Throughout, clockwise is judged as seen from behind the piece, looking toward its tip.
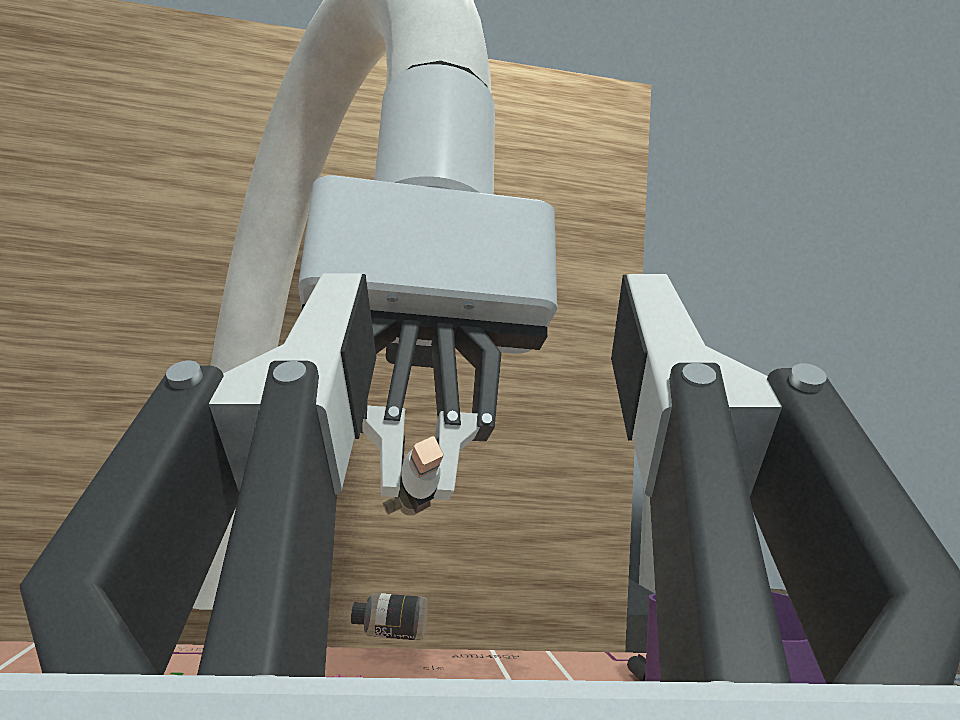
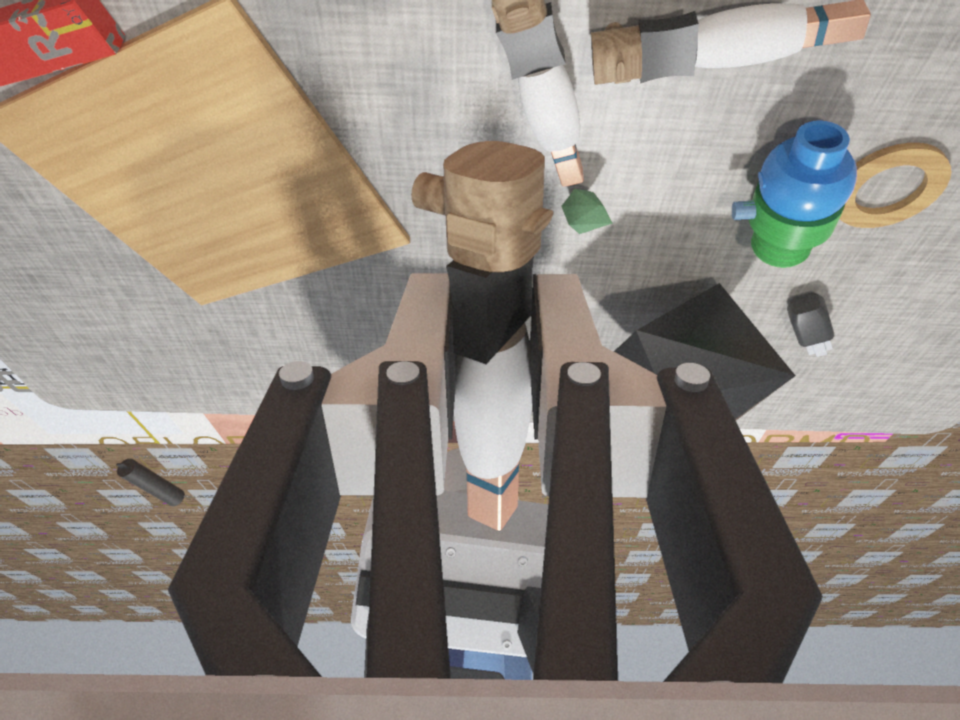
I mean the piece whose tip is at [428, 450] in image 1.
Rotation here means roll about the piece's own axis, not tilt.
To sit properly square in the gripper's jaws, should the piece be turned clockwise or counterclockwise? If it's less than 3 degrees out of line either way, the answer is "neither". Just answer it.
counterclockwise
